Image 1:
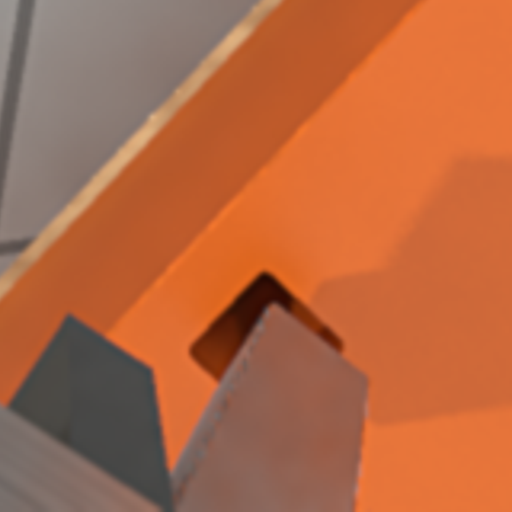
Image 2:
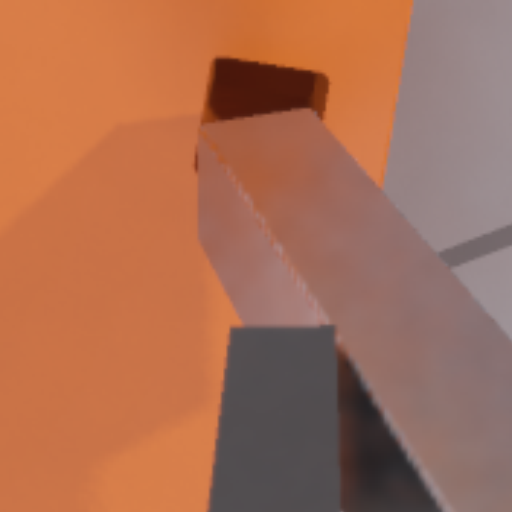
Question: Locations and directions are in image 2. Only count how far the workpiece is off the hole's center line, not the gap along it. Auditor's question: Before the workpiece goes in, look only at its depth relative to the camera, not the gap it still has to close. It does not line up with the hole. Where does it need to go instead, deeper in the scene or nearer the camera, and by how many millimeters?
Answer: Nearer the camera, 0.9 mm
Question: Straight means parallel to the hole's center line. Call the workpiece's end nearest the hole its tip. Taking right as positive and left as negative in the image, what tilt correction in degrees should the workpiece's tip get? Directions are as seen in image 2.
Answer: 20°
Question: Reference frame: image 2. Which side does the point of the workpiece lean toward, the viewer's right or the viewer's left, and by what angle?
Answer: The viewer's left, 20°
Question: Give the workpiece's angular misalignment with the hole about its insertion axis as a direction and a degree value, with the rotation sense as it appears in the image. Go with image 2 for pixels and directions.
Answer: anticlockwise 10 deg
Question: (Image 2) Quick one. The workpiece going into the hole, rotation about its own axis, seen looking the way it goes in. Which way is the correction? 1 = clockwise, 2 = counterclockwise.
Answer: 1
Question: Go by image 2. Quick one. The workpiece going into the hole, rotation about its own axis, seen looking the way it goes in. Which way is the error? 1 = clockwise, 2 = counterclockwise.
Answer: 2
